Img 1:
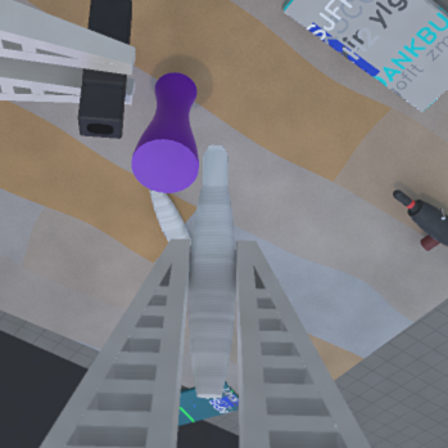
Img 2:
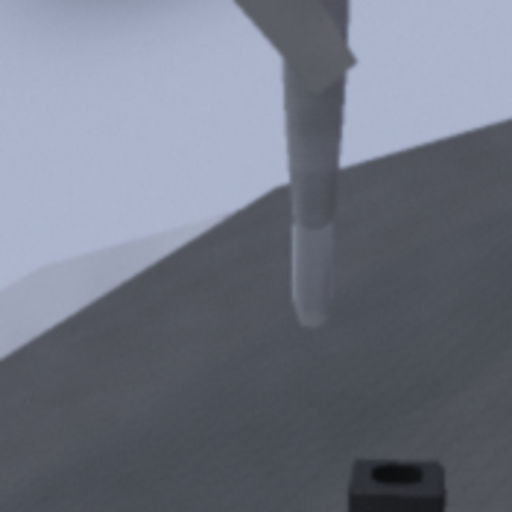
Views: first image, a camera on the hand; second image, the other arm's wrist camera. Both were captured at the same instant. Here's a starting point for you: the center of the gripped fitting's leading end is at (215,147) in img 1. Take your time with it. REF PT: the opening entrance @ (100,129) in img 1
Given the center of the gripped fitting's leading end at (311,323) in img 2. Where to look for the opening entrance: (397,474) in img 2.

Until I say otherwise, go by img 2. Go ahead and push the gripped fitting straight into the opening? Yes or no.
No. Twist the gripped fitting 5.5 deg clockwise, as seen from its rear end. Shift the gripped fitting 8.0 mm to the right and 26.2 mm toward the viewer. Then slide it straight in.
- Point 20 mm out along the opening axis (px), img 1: (92,207)
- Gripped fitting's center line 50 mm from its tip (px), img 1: (209,373)
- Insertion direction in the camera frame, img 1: [0.02, -0.93, 0.38]
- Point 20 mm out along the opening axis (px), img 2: (403,236)
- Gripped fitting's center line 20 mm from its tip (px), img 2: (313,111)
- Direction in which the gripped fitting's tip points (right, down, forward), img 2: [-0.03, 0.94, 0.34]
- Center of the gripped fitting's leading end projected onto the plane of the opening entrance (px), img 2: (311,401)
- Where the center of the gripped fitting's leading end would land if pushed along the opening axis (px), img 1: (216,117)
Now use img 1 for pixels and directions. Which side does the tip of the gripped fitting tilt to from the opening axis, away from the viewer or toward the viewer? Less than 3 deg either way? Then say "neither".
neither
